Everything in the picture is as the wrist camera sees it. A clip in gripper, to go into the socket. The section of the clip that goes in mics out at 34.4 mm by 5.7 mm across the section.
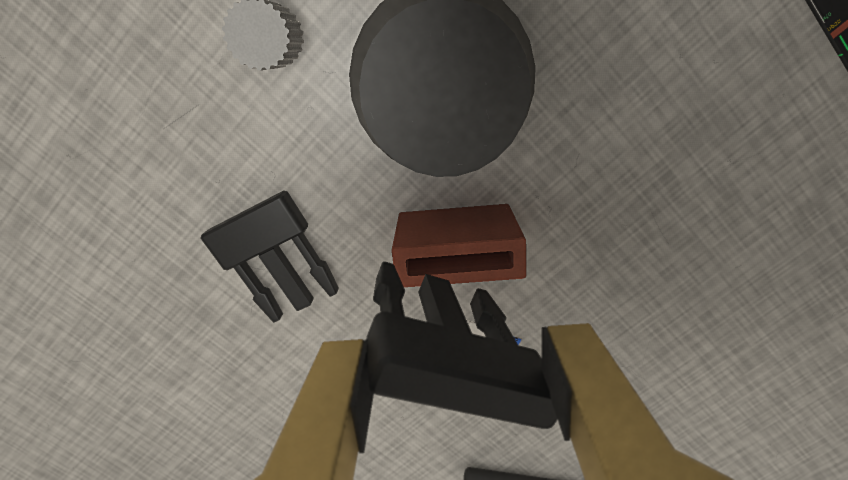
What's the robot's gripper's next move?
Swing the clip's tail end 9 degrees to the left, pivoting on its leading end. Roll it 26 degrees anticlockwise, as seen from its tail end. Shift the clip 8.2 mm to the right and 6.5 mm further from the camera. Then push it straight in.

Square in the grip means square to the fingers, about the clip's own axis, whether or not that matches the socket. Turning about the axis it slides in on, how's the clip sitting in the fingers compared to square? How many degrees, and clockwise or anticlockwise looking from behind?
26 degrees clockwise
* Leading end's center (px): (433, 285)
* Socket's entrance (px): (459, 263)
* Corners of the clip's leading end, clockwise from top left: (382, 260), (488, 290), (480, 308), (375, 279)
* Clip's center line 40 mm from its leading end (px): (467, 379)
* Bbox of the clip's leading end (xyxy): [375, 260, 488, 308]
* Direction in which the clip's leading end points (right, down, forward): [-0.15, -0.36, 0.92]
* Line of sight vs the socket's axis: 25 degrees

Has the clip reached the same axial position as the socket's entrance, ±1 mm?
No
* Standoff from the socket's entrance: 26.2 mm
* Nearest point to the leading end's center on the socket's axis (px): (464, 304)
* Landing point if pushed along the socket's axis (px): (433, 247)
